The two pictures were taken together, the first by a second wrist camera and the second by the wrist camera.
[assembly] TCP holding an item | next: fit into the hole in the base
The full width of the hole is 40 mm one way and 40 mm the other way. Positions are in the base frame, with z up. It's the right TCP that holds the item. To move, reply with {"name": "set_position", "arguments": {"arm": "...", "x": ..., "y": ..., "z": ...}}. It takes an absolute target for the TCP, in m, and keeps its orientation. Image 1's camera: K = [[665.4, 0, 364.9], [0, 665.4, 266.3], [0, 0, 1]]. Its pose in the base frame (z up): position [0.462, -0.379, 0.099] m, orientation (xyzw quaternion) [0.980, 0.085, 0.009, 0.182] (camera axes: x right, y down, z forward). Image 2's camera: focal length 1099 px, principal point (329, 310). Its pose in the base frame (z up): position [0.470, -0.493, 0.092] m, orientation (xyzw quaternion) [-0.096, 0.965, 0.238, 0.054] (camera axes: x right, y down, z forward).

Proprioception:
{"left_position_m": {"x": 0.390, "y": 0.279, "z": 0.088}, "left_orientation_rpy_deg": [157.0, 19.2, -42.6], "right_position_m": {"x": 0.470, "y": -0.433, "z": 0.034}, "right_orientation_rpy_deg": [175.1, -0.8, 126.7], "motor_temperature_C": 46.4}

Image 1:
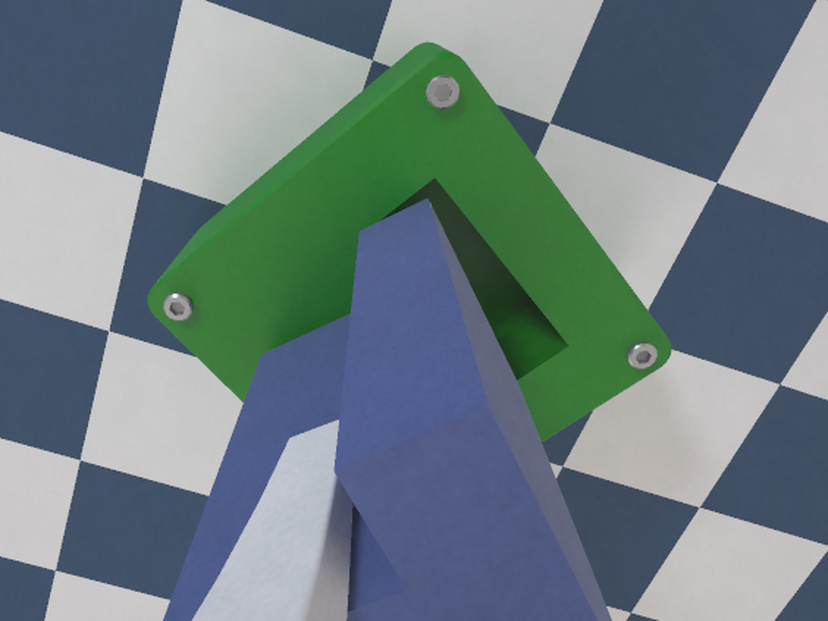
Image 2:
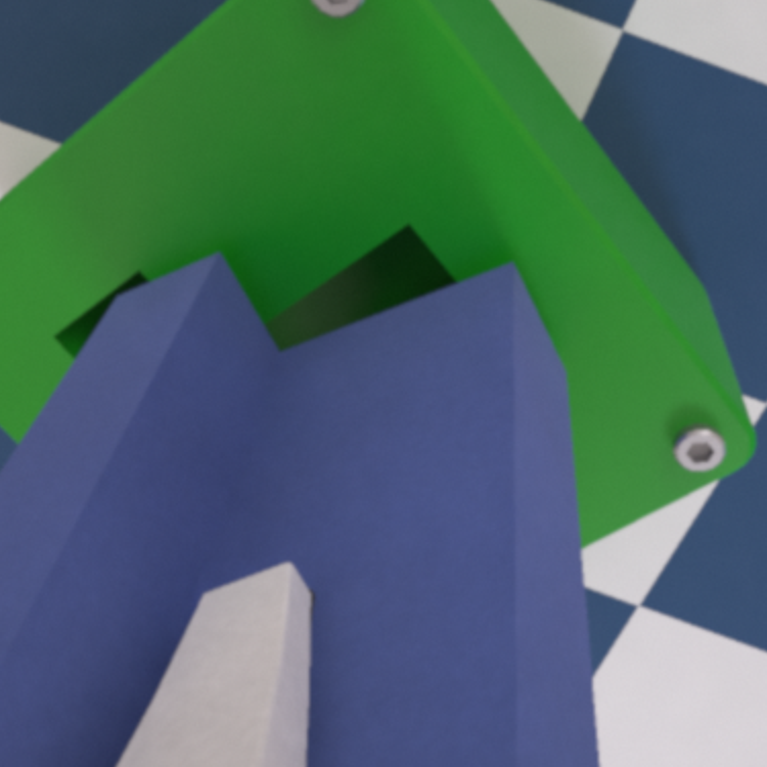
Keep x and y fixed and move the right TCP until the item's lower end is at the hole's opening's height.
{"name": "set_position", "arguments": {"arm": "right", "x": 0.470, "y": -0.433, "z": 0.032}}
